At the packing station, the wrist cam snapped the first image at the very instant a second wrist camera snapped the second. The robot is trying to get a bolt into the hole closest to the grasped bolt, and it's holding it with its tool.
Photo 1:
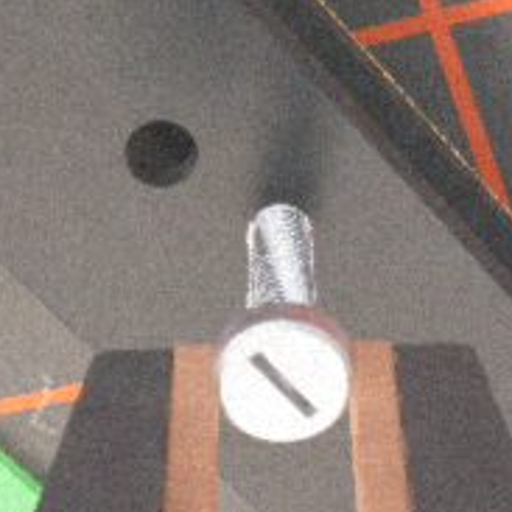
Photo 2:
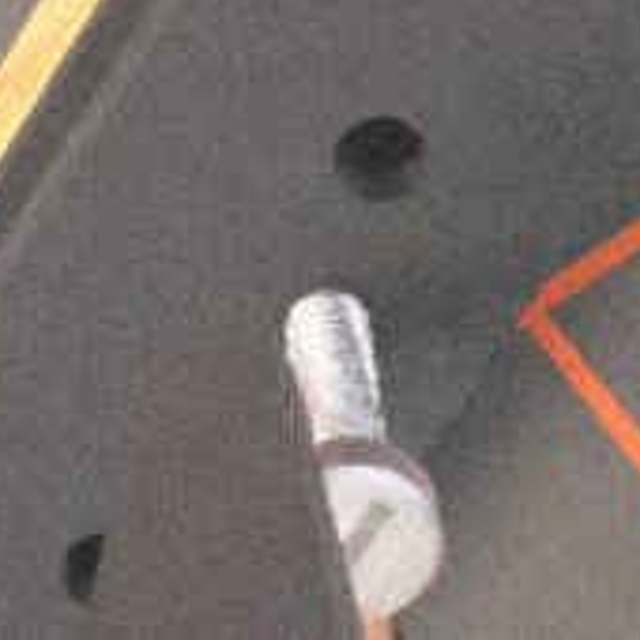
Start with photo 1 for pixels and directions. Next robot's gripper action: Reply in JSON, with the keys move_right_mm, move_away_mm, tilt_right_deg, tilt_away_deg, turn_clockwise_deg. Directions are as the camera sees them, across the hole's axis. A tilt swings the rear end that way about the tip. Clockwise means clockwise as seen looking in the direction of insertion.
{"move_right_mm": -7.4, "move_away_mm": -4.8, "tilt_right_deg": 0, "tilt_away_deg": 0, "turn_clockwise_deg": 0}
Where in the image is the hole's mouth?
(161, 154)
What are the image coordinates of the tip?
(280, 231)
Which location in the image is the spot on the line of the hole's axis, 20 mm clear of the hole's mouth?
(146, 315)
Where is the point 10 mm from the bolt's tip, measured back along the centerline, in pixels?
(282, 311)
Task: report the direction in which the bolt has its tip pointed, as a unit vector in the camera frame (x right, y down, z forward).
[0.00, -0.49, 0.87]
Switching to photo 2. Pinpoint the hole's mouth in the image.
(380, 160)
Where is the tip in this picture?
(327, 325)
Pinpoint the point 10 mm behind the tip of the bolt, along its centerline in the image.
(340, 440)
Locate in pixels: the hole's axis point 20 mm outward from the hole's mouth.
(418, 387)
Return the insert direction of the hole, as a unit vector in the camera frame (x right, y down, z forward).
[-0.01, -0.28, 0.96]
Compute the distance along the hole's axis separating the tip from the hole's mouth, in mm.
0.4
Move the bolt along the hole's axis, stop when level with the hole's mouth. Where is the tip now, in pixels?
(327, 320)
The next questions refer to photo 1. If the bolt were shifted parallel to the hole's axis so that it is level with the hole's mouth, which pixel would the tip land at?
(280, 228)
